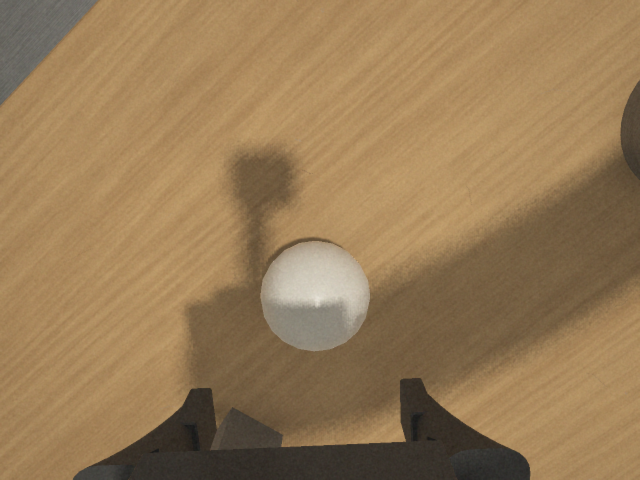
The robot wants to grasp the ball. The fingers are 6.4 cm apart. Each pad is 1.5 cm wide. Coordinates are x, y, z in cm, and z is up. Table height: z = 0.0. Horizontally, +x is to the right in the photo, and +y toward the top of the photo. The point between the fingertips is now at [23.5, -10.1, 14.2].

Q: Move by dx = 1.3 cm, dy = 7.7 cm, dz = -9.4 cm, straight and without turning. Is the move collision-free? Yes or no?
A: Yes
